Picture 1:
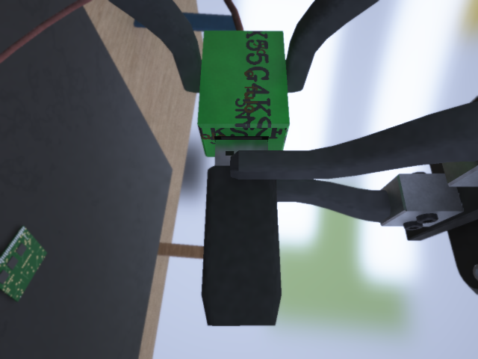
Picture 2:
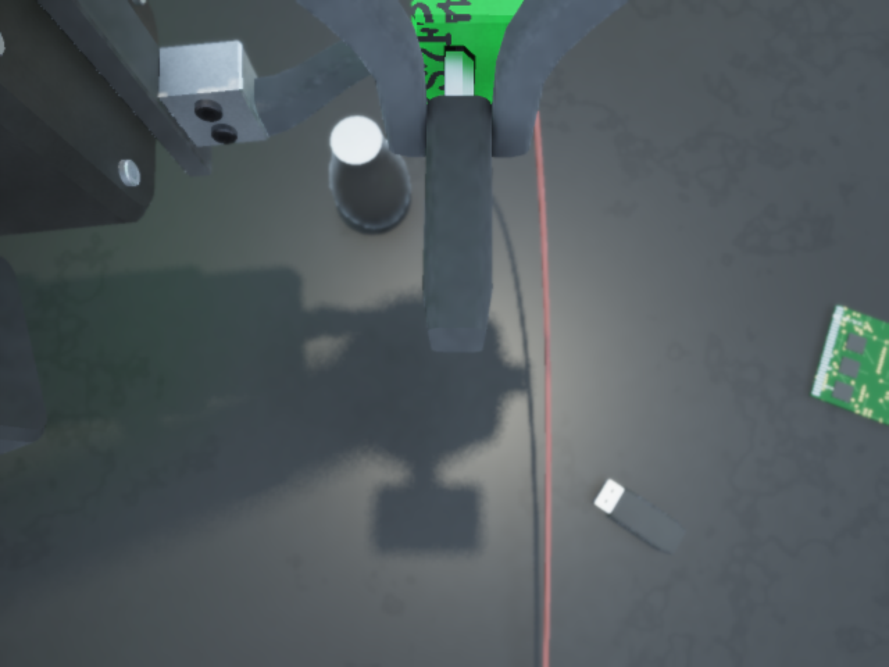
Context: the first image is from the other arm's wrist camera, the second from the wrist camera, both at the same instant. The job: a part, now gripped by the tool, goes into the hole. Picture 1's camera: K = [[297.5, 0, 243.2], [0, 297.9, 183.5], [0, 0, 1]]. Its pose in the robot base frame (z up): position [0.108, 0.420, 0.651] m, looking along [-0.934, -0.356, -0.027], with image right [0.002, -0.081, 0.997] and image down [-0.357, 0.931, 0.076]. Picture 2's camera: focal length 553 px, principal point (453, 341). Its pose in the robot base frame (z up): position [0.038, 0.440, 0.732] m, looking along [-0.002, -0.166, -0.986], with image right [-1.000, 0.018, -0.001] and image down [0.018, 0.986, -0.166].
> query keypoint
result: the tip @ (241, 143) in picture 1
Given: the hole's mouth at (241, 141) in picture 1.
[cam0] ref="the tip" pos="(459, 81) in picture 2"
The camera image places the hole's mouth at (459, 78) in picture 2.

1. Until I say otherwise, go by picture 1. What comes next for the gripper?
It's lined up and straight, so slide it straight in.
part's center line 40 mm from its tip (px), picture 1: (241, 299)
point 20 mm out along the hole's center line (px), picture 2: (458, 184)
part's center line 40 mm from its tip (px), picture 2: (457, 308)
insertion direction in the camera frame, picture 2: [0.01, -0.97, 0.25]
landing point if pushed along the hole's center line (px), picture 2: (459, 78)
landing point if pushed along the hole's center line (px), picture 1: (241, 141)
